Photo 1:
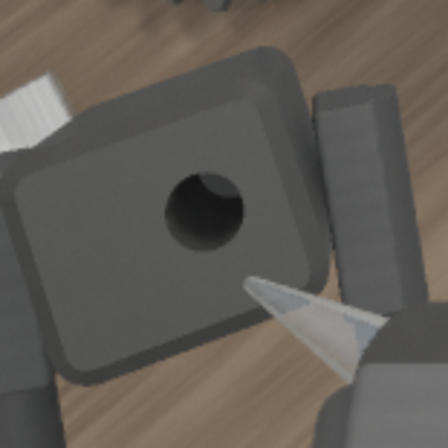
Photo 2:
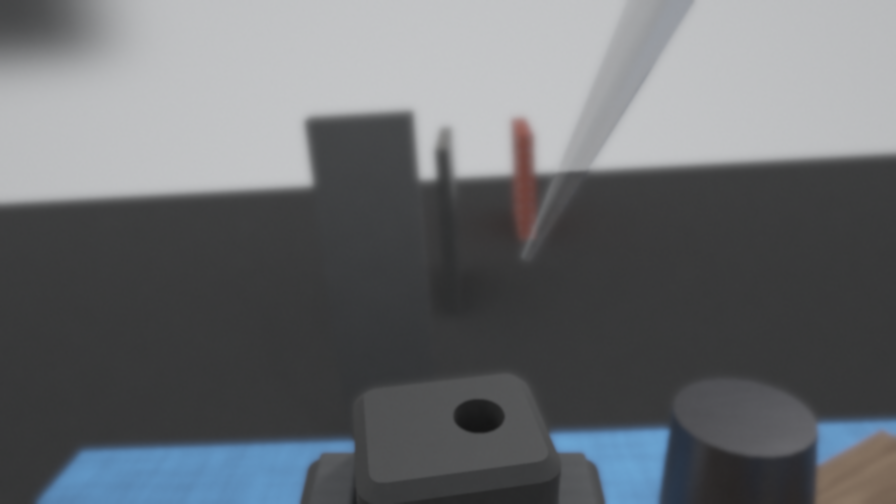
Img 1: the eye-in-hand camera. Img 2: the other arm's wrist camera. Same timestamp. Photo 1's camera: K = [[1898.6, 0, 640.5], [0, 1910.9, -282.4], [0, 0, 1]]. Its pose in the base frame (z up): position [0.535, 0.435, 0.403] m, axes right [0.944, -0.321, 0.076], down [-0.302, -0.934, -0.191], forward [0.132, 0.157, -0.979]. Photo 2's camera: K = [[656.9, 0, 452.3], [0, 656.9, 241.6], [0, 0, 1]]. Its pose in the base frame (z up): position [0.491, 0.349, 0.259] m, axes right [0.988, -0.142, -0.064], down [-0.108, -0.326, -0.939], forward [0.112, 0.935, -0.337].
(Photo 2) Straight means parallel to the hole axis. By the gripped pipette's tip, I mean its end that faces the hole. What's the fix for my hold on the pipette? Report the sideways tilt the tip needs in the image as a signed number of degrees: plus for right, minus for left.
22°

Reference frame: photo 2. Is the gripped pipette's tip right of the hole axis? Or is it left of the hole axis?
Right

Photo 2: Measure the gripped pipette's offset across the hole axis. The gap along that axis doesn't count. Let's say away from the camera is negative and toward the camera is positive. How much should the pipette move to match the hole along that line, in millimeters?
-2.5 mm

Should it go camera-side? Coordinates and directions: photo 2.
No.

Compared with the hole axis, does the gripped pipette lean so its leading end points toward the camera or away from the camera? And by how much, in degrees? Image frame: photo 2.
3° away
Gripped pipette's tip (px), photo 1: [250, 284]
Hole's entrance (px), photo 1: [204, 212]
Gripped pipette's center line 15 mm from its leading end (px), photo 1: [312, 319]
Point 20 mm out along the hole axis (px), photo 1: [186, 246]
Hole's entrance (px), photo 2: [478, 415]
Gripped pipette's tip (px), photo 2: [525, 258]
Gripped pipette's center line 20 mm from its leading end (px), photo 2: [597, 120]
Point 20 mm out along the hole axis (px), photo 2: [479, 302]
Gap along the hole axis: 28.2 mm
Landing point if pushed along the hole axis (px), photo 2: [519, 428]
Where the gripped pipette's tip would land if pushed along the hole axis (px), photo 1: [267, 230]

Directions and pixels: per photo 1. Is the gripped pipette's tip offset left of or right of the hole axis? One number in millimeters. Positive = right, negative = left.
6.3

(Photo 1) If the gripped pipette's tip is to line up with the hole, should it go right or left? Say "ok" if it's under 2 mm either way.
Left
